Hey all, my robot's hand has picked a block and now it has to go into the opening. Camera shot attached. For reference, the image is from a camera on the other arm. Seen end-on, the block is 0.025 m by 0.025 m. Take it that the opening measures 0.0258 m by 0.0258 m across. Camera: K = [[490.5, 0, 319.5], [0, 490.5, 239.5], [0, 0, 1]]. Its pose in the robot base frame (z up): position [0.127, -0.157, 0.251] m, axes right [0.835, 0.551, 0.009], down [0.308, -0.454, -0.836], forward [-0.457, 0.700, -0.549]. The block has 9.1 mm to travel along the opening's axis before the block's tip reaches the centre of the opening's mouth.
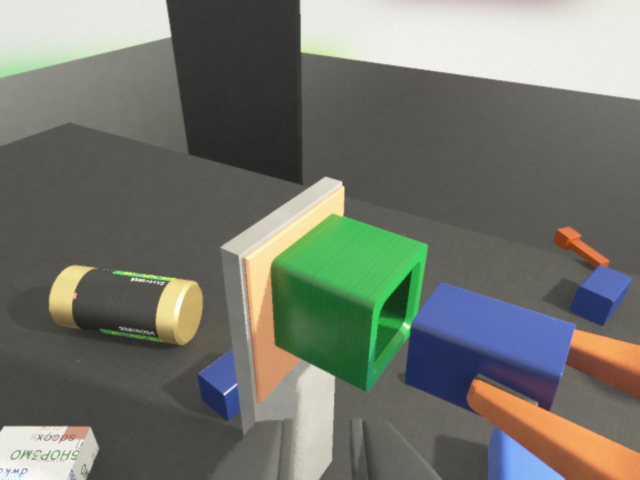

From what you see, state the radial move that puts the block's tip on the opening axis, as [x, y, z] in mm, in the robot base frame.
[0.0, 0.3, 1.2]
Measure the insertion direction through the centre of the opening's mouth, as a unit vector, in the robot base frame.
[-1.00, 0.00, 0.00]
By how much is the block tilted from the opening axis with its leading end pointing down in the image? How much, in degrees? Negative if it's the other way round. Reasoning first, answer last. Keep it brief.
Leading end at (423, 332)
30 mm back along its center line: (523, 368)
If it were straight, that would be at (521, 373)
The difference has a component of 4.9 px up in the image
At about 3.55 px/mm, that's 4.9 / 3.55 = 1.4 mm
Its rear end leans asin(1.4 / 30) = 3° that way, so its leading end points down in the image
Final answer: +3
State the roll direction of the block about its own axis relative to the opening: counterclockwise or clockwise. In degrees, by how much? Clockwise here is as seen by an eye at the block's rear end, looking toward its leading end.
3 deg clockwise
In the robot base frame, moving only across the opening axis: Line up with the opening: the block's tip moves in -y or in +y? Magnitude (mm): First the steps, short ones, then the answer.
Move down in the image ≈ -1.1 mm, along [0.00, -0.69, -0.72]
Move away from the camera ≈ -0.6 mm, along [0.00, 0.72, -0.69]
y: -1.1 × -0.69 + -0.6 × 0.72 = 0.3 mm
Final answer: 0.3 mm +y
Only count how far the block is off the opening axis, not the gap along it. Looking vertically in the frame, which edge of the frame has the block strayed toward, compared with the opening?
The bottom edge
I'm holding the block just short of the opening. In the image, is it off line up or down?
down
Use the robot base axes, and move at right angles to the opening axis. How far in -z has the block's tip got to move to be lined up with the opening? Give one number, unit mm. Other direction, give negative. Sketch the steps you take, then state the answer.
Move down in the image ≈ -1.1 mm, along [0.00, -0.69, -0.72]
Move away from the camera ≈ -0.6 mm, along [0.00, 0.72, -0.69]
z: -1.1 × -0.72 + -0.6 × -0.69 = 1.2 mm
Final answer: -1.2
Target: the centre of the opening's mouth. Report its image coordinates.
(397, 317)
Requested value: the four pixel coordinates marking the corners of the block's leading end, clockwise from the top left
(442, 279), (433, 340), (403, 386), (410, 321)
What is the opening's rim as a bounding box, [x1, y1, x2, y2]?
[375, 265, 418, 371]
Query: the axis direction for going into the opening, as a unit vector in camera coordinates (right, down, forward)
[-0.83, -0.31, 0.46]
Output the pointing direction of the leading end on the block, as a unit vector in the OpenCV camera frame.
[-0.84, -0.26, 0.47]
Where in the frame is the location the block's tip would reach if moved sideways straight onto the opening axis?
(424, 328)
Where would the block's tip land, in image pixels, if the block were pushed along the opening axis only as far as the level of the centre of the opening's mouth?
(396, 320)
